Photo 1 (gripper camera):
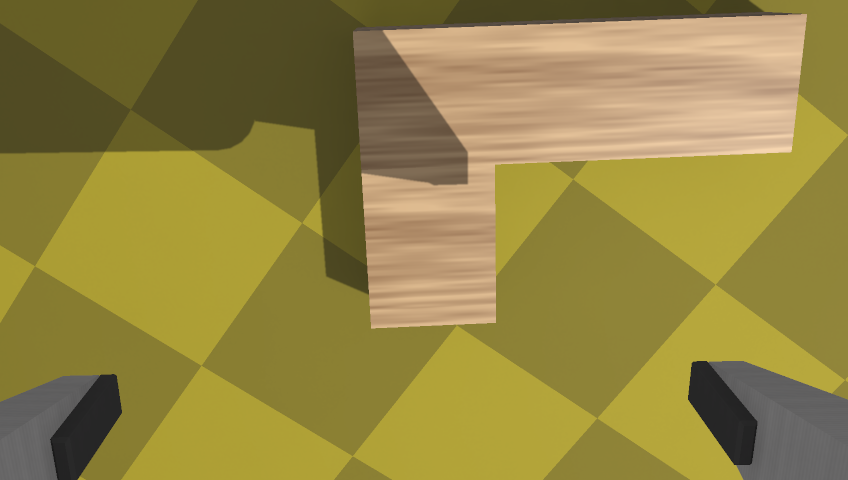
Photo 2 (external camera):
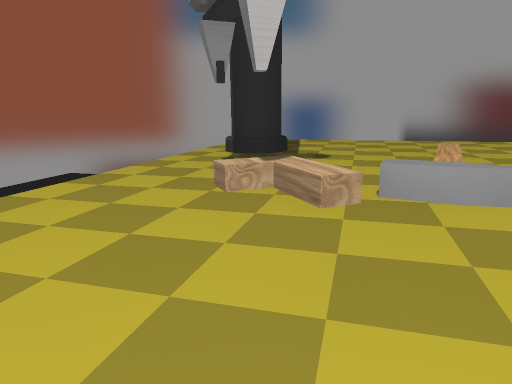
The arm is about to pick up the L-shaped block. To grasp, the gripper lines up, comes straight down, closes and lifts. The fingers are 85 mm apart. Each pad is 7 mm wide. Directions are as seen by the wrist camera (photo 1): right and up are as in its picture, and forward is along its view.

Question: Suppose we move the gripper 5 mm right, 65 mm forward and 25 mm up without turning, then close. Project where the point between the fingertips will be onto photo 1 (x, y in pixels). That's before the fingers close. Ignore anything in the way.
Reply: (433, 228)

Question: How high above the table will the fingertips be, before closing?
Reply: 9 mm

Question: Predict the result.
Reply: It's held firmly, and lifts cleanly.

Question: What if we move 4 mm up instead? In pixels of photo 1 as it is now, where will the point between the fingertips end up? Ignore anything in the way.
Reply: (407, 357)

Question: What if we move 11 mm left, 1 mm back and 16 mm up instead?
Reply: (329, 277)
